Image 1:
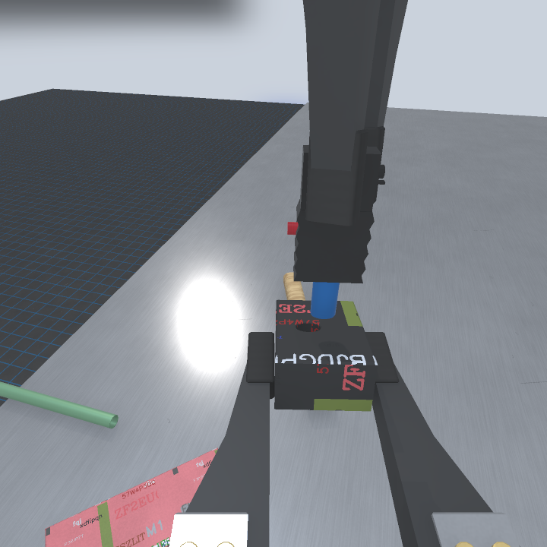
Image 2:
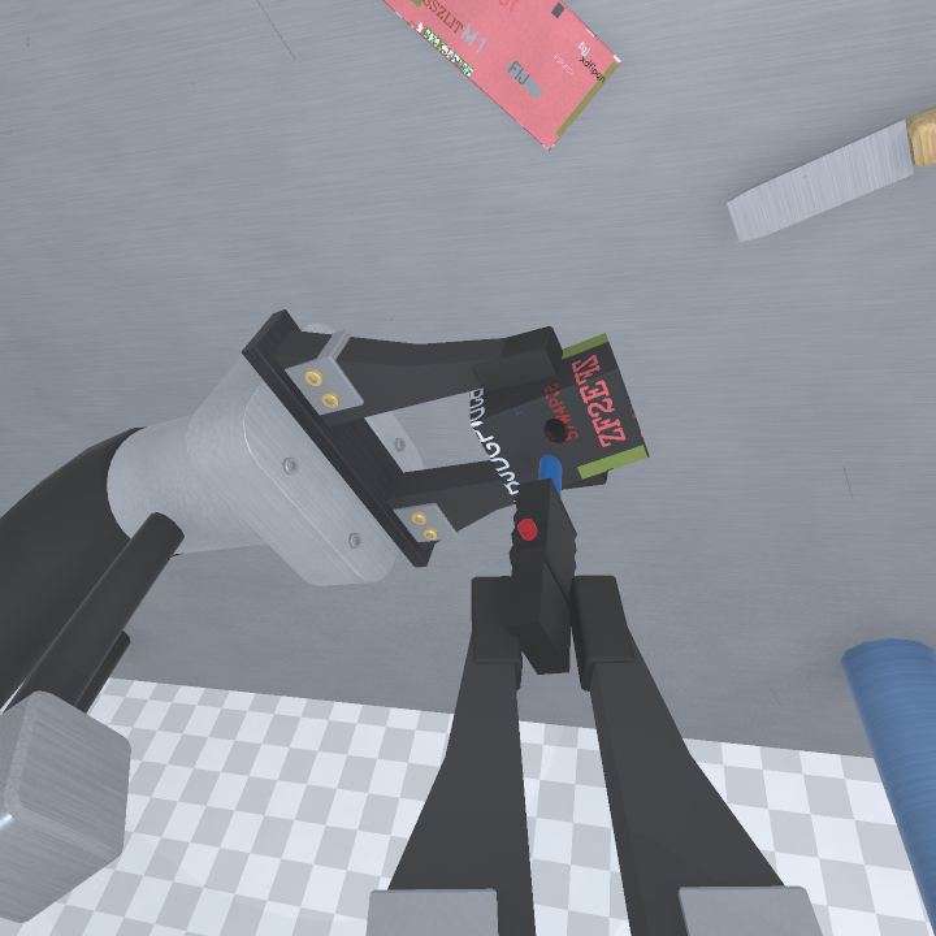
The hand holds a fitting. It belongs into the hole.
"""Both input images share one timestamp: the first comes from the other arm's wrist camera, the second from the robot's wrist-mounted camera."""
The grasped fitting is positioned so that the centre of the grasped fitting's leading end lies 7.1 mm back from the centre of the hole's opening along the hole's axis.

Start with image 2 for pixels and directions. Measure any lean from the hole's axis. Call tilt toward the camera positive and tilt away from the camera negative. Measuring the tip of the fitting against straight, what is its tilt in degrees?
+2°
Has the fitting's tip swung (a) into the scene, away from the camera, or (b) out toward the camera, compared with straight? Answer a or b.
b
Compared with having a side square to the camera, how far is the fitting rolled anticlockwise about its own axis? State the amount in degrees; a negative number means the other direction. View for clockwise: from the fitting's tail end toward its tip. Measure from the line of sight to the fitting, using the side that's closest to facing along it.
21
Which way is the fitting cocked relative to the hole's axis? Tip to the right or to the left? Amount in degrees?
Right, 9°
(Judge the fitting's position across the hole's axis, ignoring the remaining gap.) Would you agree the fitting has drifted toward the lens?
No
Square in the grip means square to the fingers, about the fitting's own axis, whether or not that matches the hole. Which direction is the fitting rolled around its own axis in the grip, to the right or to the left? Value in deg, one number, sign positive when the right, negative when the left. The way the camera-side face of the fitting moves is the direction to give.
-23
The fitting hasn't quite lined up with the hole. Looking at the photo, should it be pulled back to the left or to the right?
It should be pulled back to the right.
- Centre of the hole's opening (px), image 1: [308, 326]
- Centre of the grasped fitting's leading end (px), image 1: [322, 313]
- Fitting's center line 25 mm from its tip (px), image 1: [330, 244]
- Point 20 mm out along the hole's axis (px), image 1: [311, 271]
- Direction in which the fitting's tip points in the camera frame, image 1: [-0.01, 0.83, 0.55]
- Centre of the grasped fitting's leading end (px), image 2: [551, 465]
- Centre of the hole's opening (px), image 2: [556, 431]
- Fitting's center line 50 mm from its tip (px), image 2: [538, 647]
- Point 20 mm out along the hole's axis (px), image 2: [566, 484]
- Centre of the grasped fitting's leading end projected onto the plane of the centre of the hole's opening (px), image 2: [547, 447]
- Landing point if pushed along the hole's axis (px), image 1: [321, 333]
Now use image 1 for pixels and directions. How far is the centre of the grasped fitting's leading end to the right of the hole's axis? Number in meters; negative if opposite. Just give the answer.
0.0043
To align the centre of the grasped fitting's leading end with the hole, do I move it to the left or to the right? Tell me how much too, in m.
Left, 0.0043 m
